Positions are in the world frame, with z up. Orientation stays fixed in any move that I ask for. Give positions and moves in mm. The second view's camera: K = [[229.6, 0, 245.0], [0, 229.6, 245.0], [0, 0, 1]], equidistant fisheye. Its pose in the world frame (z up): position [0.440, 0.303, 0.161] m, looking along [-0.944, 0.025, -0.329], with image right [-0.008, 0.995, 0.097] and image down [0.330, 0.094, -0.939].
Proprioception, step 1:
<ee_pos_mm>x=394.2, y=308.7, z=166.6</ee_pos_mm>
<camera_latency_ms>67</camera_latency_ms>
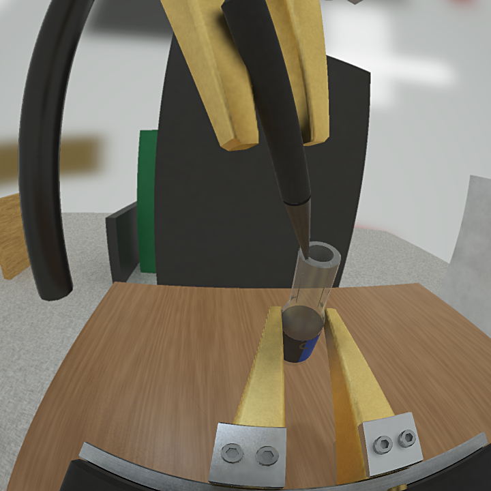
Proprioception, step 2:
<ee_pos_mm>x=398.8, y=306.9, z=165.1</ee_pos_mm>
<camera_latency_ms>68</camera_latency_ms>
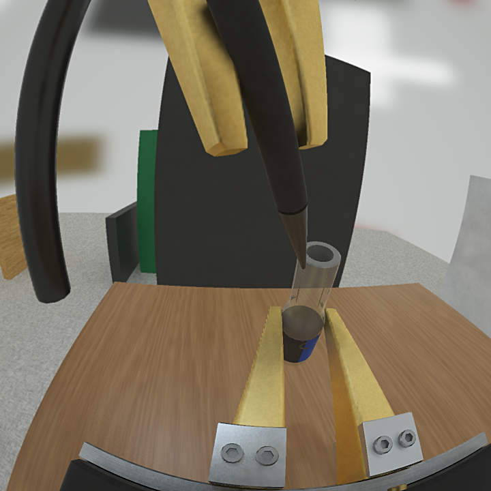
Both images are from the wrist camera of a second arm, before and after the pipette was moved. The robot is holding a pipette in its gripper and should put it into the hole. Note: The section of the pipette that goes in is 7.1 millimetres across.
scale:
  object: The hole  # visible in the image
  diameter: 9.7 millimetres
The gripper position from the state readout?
x=398.8, y=306.9, z=165.1
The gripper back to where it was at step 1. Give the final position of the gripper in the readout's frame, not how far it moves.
x=394.2, y=308.7, z=166.6
